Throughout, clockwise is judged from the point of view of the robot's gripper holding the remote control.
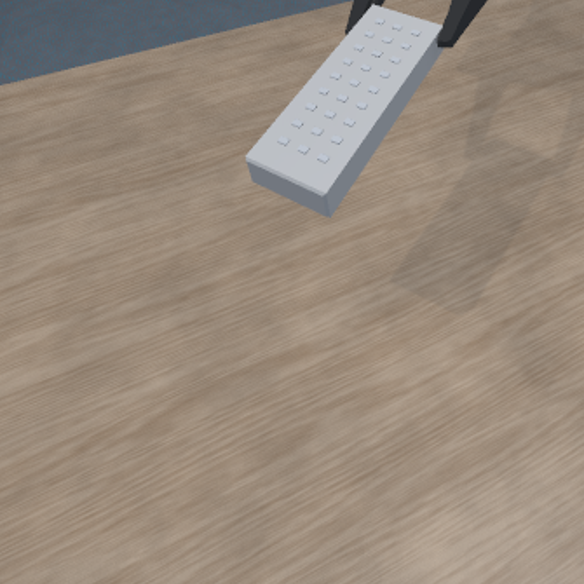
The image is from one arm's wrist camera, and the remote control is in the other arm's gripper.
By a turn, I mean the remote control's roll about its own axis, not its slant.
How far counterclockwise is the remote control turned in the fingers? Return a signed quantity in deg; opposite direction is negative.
8.5
